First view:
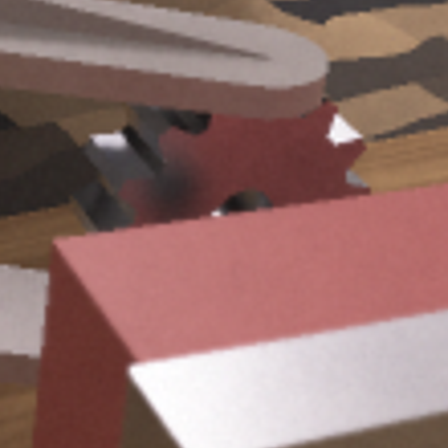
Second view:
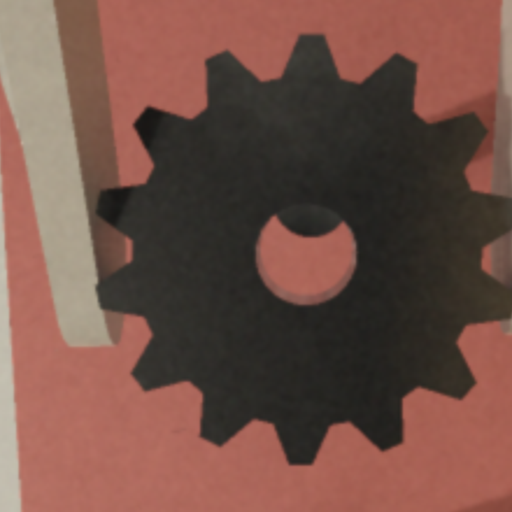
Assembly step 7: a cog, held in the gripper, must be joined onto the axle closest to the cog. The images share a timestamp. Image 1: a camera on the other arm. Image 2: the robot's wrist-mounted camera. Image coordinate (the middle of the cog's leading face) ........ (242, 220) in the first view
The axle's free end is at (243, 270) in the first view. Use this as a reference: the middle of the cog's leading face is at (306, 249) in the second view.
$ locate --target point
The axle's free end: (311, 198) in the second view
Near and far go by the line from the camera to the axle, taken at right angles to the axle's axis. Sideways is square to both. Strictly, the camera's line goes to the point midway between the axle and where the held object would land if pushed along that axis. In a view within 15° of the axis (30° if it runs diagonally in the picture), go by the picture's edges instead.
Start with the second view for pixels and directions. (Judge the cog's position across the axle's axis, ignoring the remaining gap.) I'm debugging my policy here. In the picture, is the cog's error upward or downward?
Downward
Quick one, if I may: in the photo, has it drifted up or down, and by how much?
Down, 5.5 mm
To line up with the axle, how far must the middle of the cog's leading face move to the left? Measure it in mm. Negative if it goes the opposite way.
-0.5
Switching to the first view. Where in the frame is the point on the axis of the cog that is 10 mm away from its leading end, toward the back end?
(212, 187)
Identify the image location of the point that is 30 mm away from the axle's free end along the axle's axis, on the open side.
(155, 168)
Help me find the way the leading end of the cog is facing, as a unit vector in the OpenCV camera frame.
[0.45, 0.40, -0.80]
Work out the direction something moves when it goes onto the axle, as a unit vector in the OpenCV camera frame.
[0.45, 0.40, -0.80]
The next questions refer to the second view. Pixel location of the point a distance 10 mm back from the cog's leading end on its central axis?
(306, 253)
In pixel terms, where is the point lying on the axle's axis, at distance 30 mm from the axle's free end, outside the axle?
(311, 199)
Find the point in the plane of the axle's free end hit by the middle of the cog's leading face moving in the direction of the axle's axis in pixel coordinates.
(306, 244)
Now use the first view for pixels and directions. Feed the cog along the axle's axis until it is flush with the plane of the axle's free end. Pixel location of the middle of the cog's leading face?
(278, 261)
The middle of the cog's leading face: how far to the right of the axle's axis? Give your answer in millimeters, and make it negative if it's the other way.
4.6
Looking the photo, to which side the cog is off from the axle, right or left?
Right
